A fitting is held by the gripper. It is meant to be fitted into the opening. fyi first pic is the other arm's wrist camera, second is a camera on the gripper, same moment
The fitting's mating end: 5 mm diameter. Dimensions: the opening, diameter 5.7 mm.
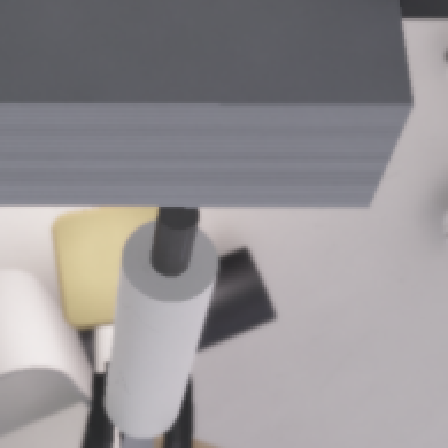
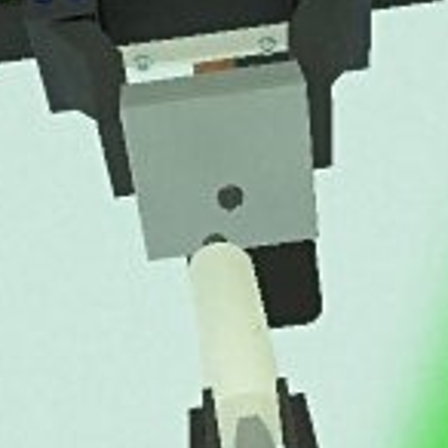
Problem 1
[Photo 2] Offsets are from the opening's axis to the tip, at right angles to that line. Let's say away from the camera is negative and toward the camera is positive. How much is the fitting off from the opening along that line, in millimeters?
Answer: +1.0 mm
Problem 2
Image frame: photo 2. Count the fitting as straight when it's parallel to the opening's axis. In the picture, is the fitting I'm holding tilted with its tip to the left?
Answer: Yes
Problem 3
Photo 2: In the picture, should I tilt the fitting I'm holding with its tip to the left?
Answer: No
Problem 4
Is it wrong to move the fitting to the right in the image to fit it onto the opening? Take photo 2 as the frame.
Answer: No
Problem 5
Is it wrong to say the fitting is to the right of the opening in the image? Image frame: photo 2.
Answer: Yes
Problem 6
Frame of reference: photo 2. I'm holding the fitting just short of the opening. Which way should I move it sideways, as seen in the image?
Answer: Right.
